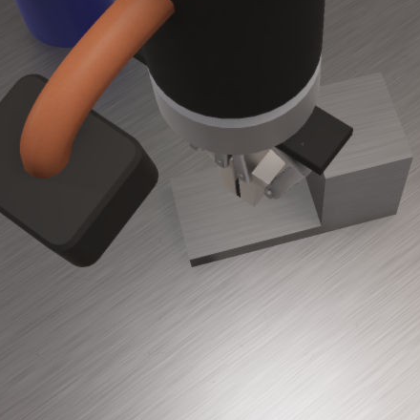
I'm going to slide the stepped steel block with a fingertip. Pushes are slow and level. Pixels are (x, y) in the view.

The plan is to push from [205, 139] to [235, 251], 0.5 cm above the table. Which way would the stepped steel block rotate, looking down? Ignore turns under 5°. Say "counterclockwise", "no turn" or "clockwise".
counterclockwise
